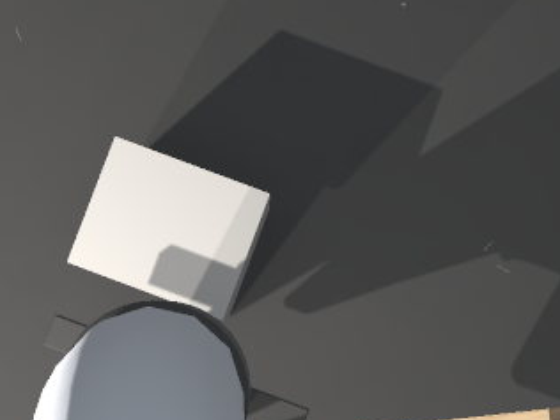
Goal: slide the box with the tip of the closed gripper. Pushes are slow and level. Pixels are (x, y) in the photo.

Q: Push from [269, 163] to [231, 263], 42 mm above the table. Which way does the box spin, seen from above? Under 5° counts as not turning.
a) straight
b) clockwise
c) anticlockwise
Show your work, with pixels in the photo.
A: In the photo, it goes mostly down.
The center of mass is at [175, 233].
The push's line passes right of the center of mass.
Pushing down, right of the center of mass, turns it clockwise.
Answer: b
